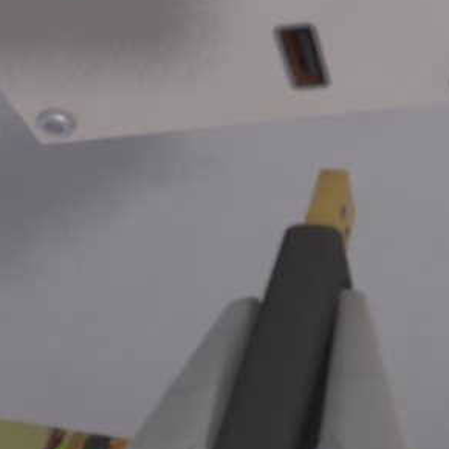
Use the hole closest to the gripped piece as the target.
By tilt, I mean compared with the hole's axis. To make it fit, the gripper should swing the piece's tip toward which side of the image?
Left
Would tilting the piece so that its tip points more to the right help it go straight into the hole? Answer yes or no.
no
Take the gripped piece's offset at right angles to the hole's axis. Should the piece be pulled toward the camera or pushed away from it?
pulled
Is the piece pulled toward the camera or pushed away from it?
pushed
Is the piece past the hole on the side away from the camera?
Yes
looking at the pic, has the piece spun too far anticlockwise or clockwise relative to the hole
clockwise
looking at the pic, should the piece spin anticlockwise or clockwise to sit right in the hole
anticlockwise
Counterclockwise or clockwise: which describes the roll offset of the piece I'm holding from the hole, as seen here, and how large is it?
Clockwise, 4°.
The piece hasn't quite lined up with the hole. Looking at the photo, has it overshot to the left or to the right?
It has overshot to the right.
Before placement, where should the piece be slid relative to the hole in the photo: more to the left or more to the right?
It should be slid more to the left.
